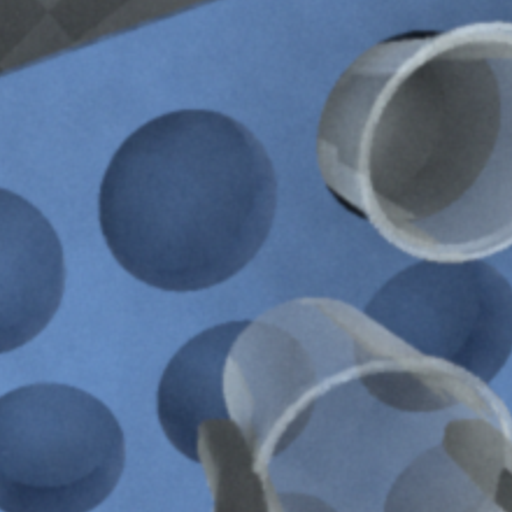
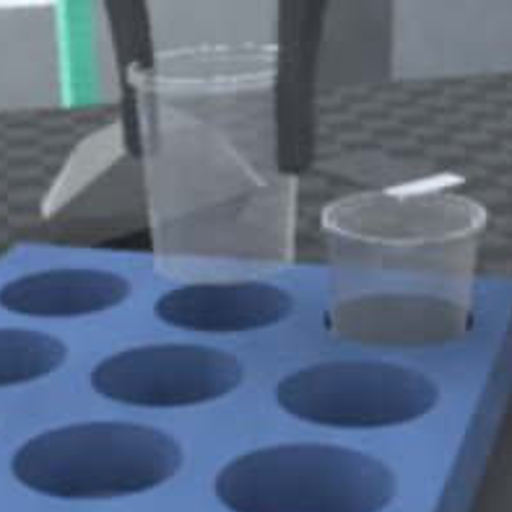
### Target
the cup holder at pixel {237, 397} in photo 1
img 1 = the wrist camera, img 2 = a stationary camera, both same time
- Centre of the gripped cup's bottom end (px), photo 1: x=305, y=376
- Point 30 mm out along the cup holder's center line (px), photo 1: x=273, y=462
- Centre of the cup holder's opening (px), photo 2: x=167, y=374
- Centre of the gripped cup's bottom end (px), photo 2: x=224, y=262
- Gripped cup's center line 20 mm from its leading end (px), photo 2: x=220, y=171
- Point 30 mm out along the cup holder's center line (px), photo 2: x=161, y=244
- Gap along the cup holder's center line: 22.7 mm
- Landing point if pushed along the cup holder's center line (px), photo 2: x=225, y=358
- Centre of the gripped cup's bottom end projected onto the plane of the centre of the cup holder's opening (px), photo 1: x=272, y=336

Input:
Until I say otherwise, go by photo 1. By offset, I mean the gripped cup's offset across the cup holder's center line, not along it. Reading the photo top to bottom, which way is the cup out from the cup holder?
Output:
Toward the top

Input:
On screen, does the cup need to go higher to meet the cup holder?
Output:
No

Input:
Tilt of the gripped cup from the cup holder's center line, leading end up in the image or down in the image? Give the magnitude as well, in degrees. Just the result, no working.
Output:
1.3° down

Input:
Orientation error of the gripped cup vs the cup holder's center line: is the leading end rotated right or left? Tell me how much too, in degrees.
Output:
2.3° right
